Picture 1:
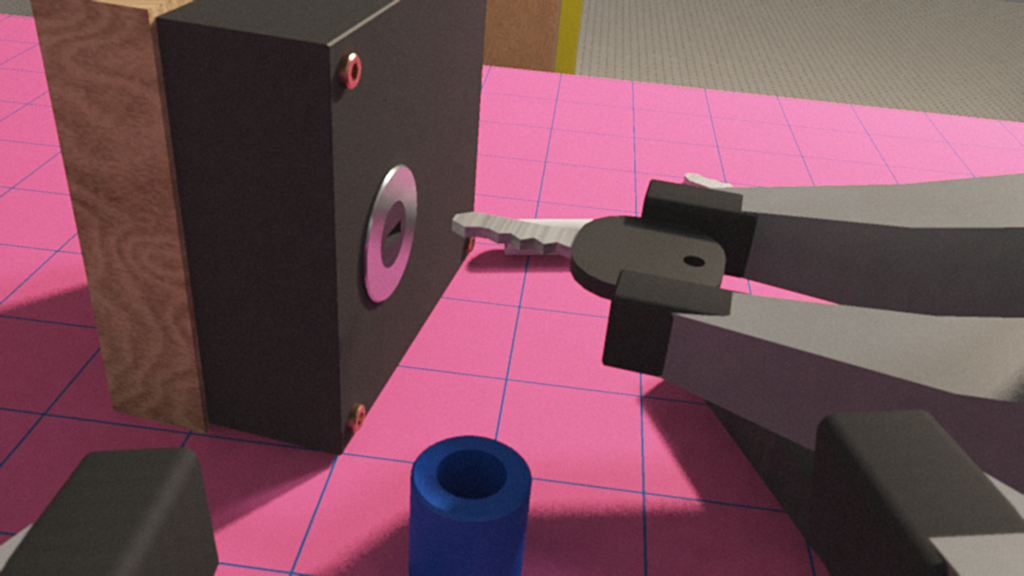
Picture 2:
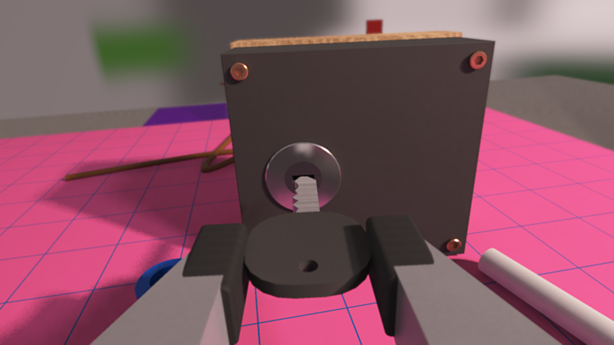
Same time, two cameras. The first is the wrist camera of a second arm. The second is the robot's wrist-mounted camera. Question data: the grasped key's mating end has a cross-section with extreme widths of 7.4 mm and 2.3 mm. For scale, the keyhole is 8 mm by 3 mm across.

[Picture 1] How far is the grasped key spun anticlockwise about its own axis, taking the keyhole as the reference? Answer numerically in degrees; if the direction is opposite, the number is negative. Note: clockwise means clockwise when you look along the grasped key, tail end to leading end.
0

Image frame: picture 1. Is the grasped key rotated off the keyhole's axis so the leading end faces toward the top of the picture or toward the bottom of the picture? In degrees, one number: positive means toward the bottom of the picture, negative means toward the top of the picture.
0

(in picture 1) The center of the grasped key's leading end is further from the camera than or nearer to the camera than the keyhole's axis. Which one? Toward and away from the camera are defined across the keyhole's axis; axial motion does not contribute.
Nearer
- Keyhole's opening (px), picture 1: [393, 234]
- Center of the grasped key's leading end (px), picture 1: [454, 222]
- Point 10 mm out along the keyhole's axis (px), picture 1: [442, 244]
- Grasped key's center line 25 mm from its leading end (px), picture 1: [583, 247]
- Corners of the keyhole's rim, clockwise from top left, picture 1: [401, 218], [400, 231], [385, 250], [385, 236]
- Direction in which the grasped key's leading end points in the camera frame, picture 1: [-0.96, -0.20, 0.18]
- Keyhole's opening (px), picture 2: [303, 178]
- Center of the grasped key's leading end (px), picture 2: [303, 180]
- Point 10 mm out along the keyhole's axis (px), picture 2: [303, 191]
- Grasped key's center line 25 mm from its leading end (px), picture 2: [306, 221]
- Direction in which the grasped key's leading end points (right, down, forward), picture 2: [-0.03, -0.38, 0.93]
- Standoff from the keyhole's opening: 12.1 mm
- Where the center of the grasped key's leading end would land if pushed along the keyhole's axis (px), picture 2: [303, 165]
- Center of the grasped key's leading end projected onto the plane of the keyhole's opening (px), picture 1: [394, 210]

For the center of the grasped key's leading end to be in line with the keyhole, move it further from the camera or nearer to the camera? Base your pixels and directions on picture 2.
Further

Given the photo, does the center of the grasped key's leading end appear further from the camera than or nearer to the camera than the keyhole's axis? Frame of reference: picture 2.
Nearer
